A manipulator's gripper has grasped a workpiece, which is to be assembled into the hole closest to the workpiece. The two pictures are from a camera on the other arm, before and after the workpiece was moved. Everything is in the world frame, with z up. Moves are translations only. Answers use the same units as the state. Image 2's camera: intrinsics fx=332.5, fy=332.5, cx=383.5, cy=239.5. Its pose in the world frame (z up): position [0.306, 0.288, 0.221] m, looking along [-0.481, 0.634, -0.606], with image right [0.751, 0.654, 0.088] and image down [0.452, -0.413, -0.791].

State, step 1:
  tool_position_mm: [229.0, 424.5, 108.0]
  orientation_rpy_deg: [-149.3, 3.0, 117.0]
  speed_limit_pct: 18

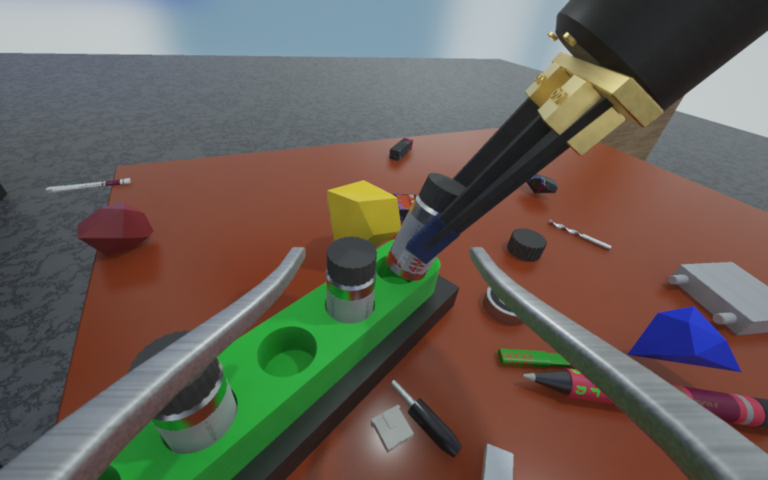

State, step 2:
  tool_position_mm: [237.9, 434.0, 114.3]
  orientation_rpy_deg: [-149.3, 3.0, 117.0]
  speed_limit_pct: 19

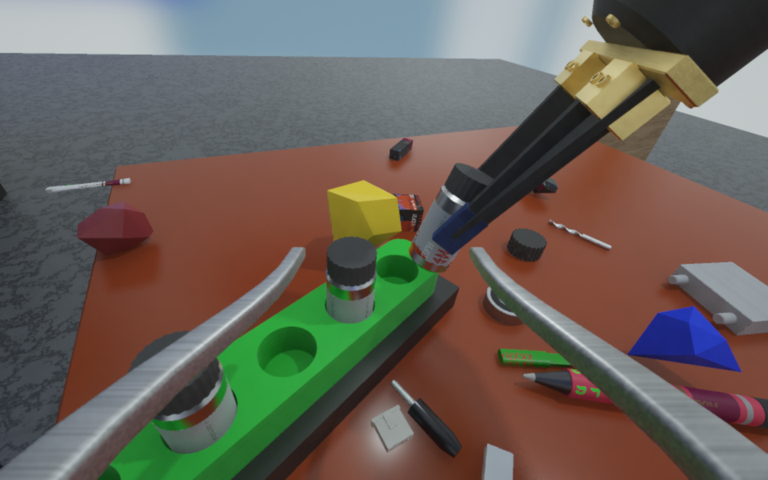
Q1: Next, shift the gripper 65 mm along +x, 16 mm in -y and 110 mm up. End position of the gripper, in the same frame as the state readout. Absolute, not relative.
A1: [302.9, 418.0, 224.3]

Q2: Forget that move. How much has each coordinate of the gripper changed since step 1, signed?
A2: [8.9, 9.5, 6.3]
